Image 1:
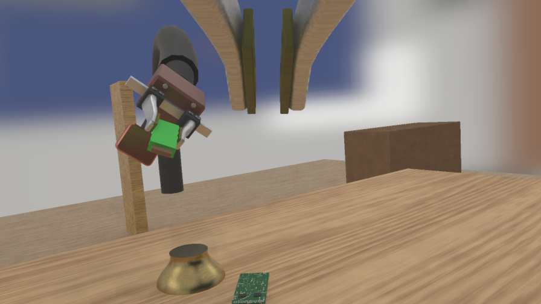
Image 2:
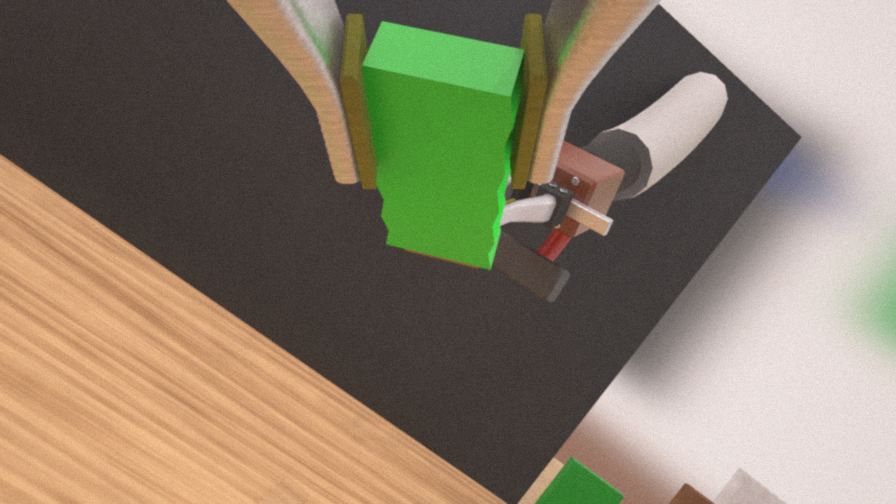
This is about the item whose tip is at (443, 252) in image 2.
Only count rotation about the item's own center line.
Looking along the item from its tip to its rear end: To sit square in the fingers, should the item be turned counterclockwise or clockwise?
Clockwise
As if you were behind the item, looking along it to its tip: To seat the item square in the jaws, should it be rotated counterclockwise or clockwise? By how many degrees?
Counterclockwise, 16°
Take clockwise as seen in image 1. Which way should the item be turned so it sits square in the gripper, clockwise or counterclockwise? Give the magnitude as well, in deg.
Clockwise, 16°
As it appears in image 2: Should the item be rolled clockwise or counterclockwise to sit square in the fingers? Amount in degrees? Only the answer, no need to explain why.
Counterclockwise, 16°
